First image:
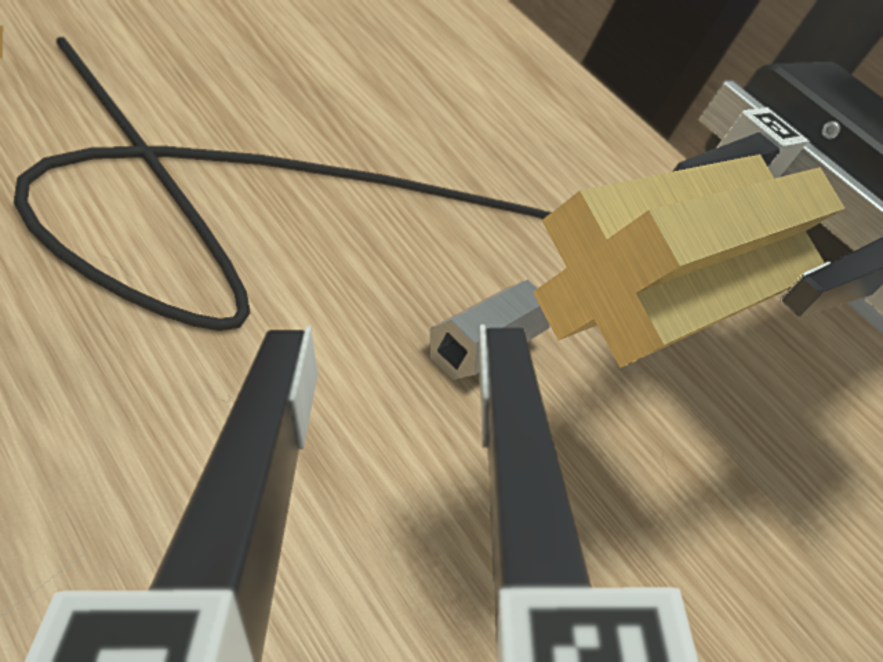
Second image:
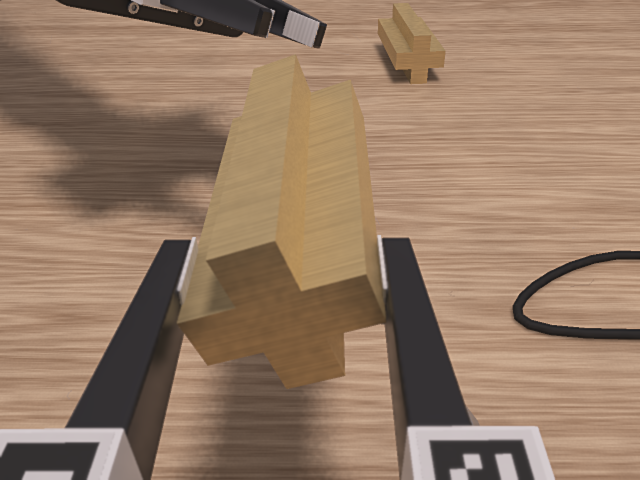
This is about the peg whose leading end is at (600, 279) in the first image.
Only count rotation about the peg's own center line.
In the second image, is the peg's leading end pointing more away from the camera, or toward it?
Away
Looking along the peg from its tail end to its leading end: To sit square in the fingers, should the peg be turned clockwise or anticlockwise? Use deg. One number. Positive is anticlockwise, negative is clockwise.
-19
